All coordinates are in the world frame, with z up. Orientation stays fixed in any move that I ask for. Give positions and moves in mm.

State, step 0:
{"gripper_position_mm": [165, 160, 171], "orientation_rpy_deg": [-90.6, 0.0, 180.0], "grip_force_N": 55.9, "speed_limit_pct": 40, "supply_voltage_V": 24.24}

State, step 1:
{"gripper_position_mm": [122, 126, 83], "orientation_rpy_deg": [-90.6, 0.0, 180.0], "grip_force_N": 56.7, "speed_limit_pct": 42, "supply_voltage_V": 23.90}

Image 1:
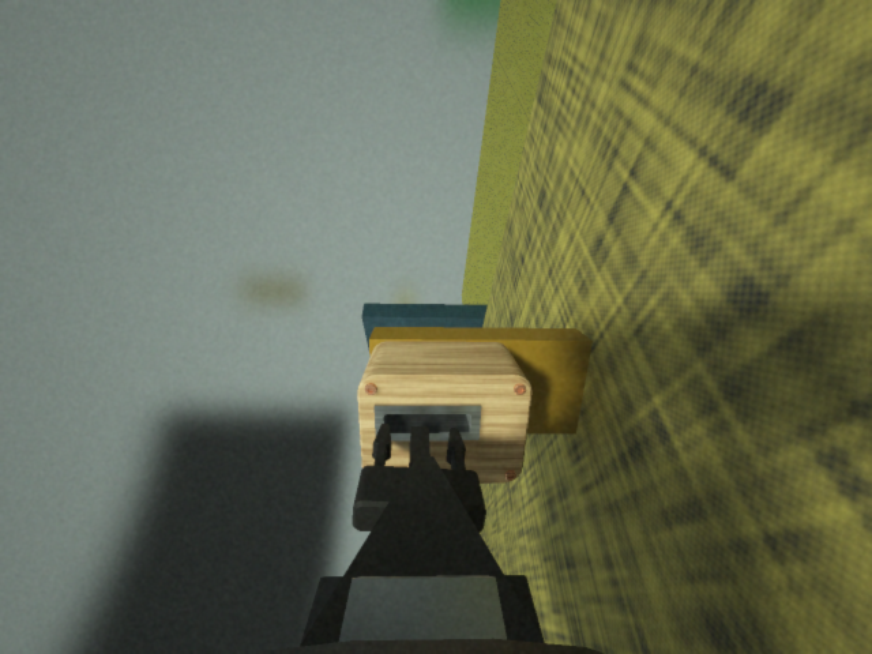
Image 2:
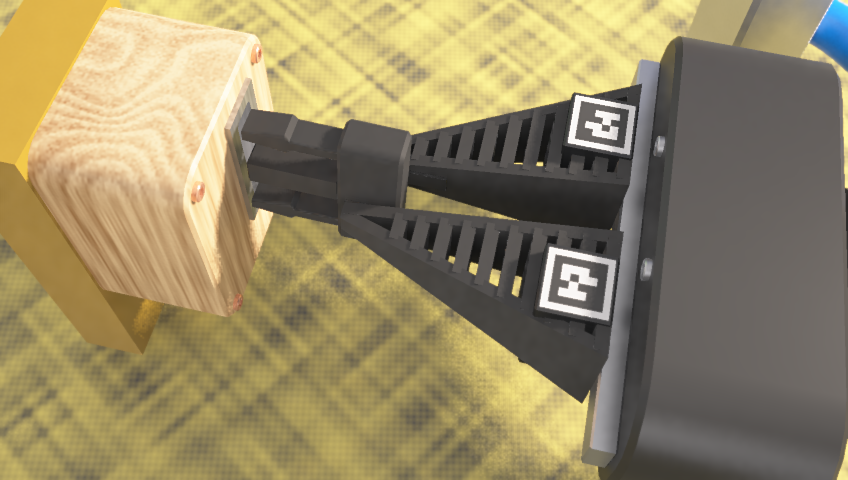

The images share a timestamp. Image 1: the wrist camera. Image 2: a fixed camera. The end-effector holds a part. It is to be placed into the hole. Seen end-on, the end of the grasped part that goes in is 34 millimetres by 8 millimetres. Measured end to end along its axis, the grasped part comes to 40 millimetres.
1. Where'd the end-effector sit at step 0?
[165, 160, 171]
